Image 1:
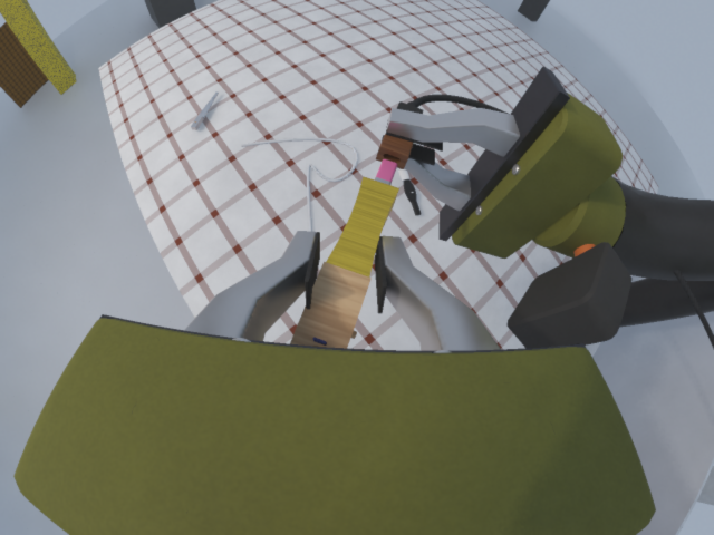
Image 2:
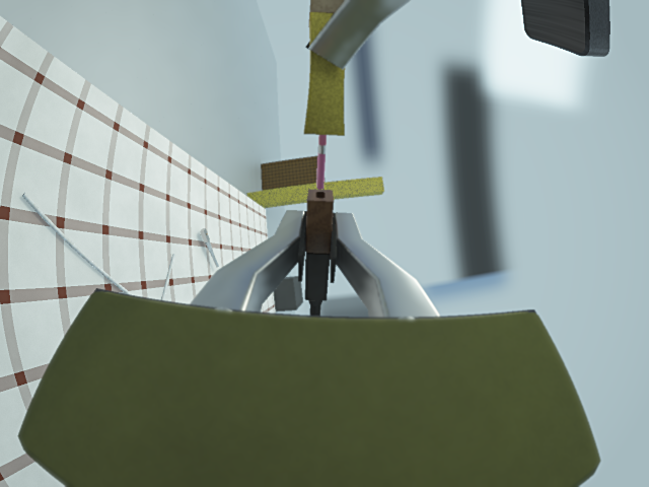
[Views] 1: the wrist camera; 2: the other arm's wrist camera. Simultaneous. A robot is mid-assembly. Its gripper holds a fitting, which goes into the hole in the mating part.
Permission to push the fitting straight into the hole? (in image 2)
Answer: No. Twist the fitting 4 degrees clockwise, as seen from its back end. Then slide it straight in.
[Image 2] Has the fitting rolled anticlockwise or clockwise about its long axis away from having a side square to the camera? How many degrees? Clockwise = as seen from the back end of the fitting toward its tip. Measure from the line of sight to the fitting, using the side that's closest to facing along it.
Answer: Anticlockwise, 4 degrees
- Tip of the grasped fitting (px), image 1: [390, 162]
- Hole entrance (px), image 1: [391, 158]
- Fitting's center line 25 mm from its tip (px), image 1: [373, 205]
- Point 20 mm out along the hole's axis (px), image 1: [379, 190]
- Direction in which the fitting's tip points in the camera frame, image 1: [0.31, -0.85, 0.42]
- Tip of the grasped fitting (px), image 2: [320, 186]
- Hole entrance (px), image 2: [320, 194]
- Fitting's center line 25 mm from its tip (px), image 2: [323, 111]
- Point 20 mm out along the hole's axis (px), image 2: [323, 135]
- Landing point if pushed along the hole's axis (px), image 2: [319, 194]
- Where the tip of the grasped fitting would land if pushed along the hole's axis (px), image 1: [391, 158]
